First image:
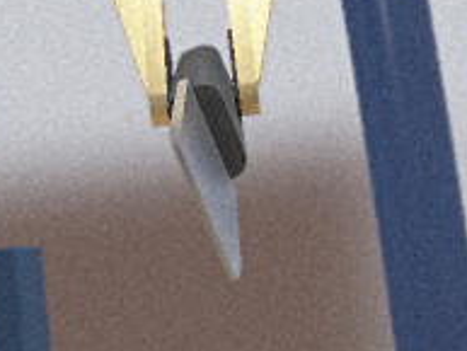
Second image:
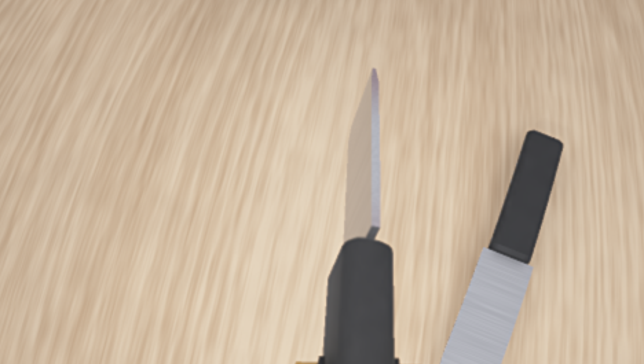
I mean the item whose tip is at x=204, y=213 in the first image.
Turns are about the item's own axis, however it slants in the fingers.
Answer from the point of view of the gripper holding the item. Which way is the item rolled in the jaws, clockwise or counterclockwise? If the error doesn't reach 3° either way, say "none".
clockwise
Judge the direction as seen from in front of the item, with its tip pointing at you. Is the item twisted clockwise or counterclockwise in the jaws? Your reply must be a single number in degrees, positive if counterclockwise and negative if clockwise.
+15.7
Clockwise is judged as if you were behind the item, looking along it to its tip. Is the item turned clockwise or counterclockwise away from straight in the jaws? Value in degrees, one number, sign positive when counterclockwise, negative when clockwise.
-15.7
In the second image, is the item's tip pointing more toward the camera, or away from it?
away
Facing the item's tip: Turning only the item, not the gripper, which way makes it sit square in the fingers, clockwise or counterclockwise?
clockwise
